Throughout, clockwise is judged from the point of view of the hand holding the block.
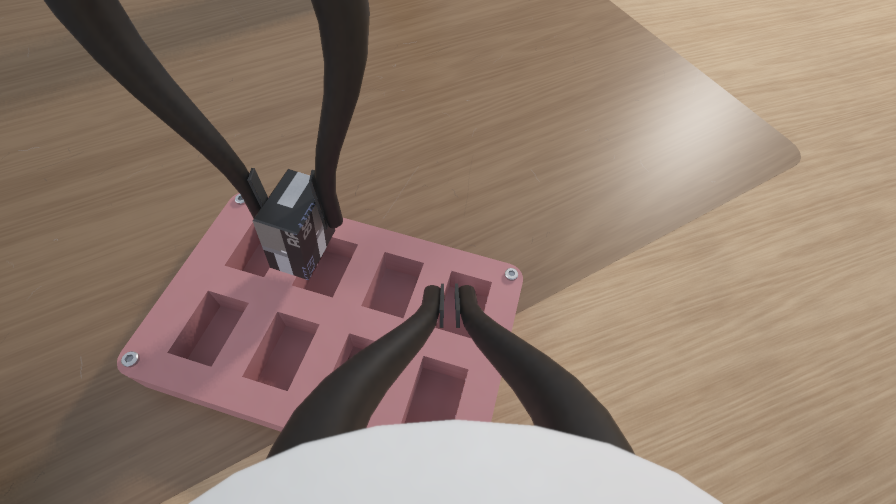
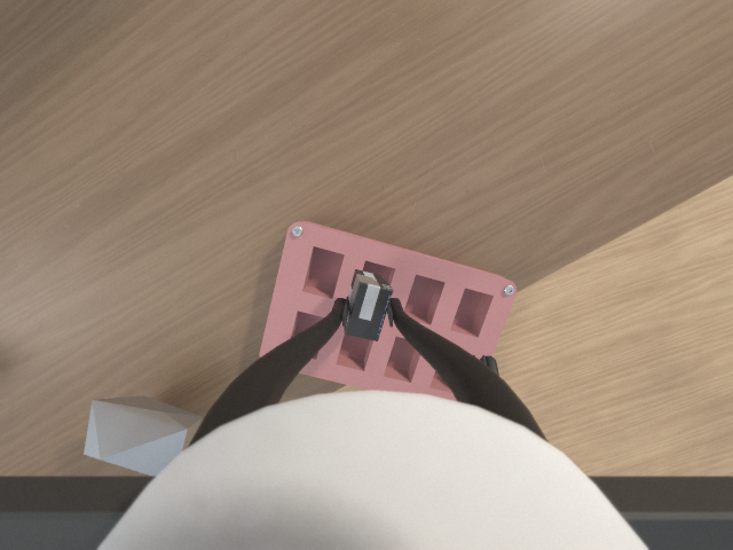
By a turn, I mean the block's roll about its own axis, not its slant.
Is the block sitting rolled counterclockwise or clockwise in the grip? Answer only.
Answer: clockwise
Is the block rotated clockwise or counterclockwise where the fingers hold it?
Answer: clockwise
